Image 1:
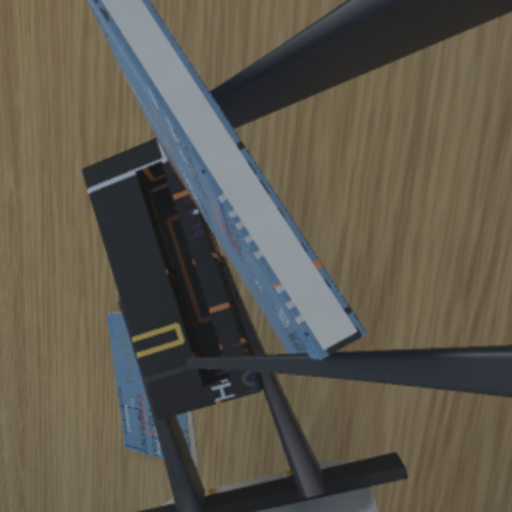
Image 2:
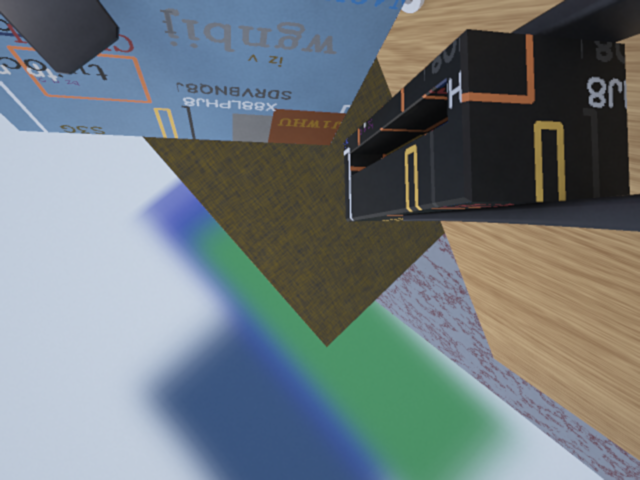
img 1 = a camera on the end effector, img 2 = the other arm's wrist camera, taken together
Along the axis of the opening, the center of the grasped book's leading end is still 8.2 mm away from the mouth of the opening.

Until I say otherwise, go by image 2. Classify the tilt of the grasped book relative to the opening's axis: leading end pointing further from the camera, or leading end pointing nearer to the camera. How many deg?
0.5 degrees further
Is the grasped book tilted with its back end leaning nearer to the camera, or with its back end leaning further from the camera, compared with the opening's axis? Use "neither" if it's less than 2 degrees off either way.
neither
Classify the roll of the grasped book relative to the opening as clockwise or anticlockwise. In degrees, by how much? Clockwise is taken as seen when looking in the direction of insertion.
13.0 degrees anticlockwise
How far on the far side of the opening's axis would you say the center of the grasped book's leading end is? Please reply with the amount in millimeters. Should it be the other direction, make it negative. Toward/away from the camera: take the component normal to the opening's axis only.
6.5
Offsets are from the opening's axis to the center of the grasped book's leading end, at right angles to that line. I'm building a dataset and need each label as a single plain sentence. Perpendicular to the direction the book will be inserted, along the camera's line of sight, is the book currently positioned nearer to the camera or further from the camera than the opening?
It is positioned further from the camera.
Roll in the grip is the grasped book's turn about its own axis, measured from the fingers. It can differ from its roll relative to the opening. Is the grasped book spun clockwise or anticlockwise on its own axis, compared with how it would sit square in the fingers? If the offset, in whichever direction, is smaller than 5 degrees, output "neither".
Anticlockwise
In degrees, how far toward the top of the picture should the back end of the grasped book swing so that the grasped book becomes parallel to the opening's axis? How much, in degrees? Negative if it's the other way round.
-1.3
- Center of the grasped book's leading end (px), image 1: (235, 247)
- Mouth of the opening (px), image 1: (181, 271)
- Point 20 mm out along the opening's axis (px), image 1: (171, 262)
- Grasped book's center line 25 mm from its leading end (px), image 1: (231, 232)
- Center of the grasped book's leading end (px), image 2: (357, 81)
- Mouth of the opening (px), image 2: (383, 142)
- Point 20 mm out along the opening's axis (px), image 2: (324, 141)
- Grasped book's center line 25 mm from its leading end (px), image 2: (282, 75)
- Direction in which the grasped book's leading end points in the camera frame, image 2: [0.98, 0.00, 0.22]
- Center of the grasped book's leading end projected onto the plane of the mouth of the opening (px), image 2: (381, 83)
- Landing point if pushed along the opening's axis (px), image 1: (236, 251)
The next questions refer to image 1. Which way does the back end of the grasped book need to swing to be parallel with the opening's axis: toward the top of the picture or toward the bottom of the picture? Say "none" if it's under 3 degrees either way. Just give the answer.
none
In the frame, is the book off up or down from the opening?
up
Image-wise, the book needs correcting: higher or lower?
Lower
